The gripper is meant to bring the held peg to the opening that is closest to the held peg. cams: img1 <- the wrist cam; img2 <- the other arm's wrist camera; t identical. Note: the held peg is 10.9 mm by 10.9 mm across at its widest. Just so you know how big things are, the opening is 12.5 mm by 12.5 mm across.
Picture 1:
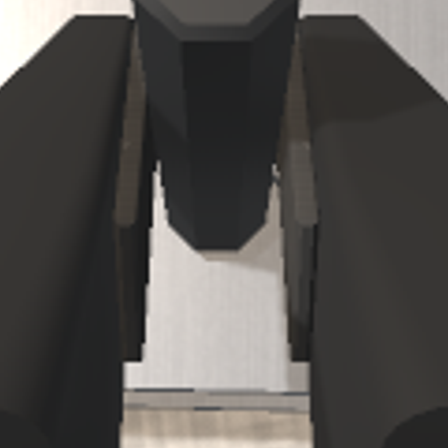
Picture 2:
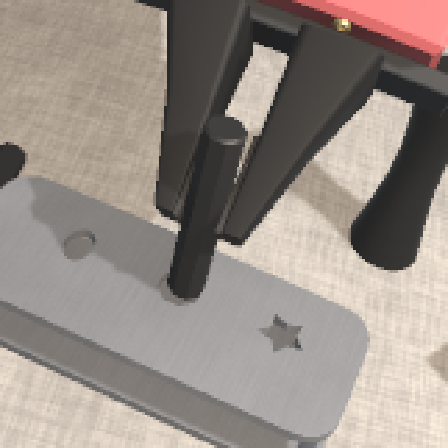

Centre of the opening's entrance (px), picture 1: (230, 207)
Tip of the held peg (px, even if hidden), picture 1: (216, 206)
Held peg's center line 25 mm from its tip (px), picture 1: (216, 140)
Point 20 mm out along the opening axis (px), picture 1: (232, 156)
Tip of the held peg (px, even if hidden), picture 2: (185, 286)
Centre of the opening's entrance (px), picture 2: (179, 288)
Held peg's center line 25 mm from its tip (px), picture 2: (199, 231)
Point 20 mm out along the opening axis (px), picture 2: (190, 245)
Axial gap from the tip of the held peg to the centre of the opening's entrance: 1.6 mm
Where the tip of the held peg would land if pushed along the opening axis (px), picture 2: (184, 289)
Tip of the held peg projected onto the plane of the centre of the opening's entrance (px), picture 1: (216, 210)

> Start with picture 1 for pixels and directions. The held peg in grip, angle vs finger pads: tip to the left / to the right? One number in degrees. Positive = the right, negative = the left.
0.0

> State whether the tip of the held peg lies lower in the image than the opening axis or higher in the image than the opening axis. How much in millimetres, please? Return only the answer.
Lower, 0.3 mm

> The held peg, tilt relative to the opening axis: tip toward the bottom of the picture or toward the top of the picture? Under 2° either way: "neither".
neither

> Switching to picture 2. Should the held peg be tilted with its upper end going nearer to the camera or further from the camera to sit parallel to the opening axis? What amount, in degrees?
0.0°
